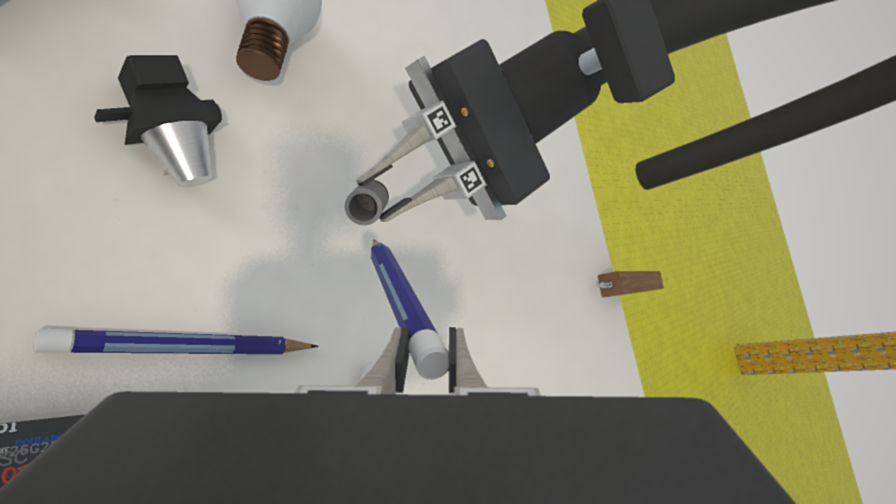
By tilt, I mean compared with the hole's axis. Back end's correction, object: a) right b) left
b
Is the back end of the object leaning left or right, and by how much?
Right, 16°
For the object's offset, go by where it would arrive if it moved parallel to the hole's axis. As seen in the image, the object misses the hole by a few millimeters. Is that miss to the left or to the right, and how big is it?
To the right, 9 mm
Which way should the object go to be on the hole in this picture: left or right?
left
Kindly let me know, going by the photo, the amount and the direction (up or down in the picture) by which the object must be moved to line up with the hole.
Up, 13 mm
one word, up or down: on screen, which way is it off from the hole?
down
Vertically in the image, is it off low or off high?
Low
